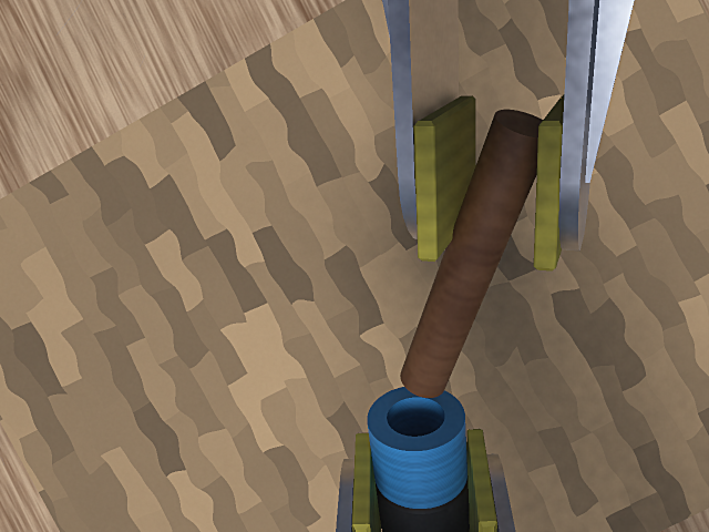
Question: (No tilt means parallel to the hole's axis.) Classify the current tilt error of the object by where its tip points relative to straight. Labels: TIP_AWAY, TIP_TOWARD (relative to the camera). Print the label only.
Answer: TIP_AWAY

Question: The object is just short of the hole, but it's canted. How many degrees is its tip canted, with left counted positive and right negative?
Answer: +19°

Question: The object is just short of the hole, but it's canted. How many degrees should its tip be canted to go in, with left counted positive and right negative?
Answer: -19°

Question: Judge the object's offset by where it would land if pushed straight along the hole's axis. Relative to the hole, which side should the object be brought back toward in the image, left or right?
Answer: Left

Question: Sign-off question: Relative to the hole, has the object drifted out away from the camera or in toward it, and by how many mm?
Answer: Out away from the camera, 4.2 mm

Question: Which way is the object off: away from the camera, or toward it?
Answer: away

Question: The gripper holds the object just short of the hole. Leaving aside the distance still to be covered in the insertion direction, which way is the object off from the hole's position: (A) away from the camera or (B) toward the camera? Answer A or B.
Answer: A
